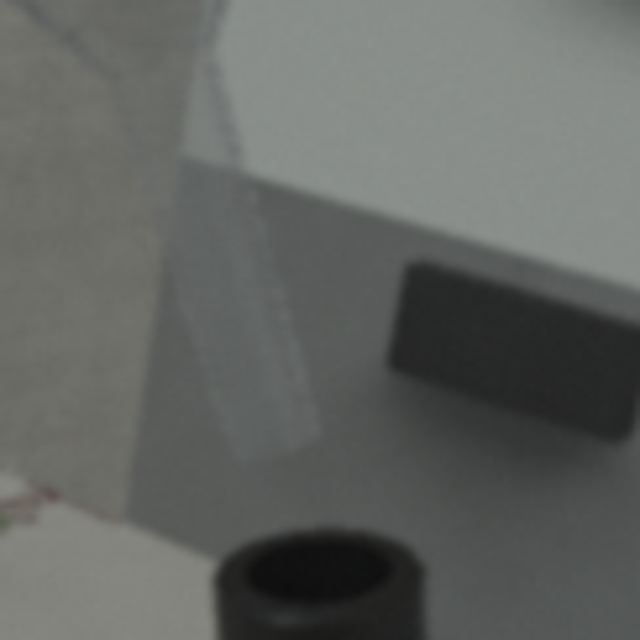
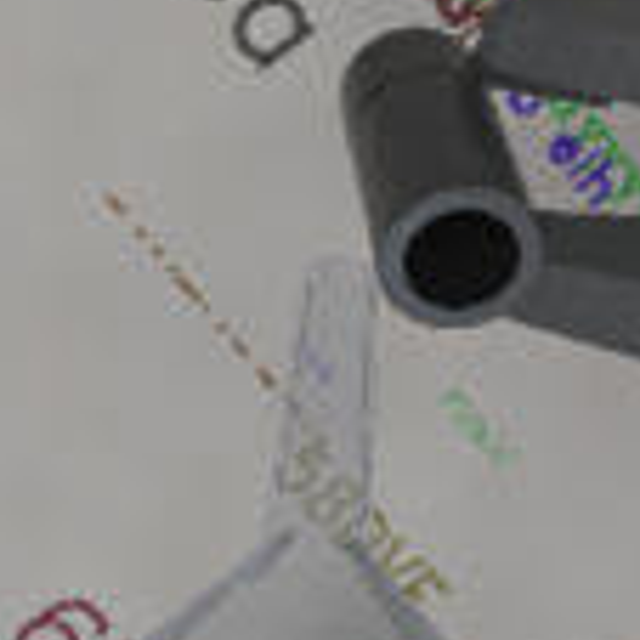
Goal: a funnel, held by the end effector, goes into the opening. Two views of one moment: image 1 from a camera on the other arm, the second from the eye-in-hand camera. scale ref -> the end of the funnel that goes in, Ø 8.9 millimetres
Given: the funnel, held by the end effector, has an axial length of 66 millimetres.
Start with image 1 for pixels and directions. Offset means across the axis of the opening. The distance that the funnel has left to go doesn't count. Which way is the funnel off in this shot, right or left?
It's off to the left.
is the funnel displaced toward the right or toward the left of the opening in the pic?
toward the left
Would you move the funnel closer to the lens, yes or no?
Yes
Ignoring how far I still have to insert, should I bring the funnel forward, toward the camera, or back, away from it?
I should bring it forward.
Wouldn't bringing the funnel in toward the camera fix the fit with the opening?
Yes
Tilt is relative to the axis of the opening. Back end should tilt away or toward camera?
toward
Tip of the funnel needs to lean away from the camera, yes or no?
Yes
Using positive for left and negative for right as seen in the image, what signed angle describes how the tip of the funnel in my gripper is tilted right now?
-13°
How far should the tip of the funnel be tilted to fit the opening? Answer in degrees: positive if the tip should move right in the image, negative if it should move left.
-13°
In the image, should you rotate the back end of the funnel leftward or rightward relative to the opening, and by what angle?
Rightward, 13°
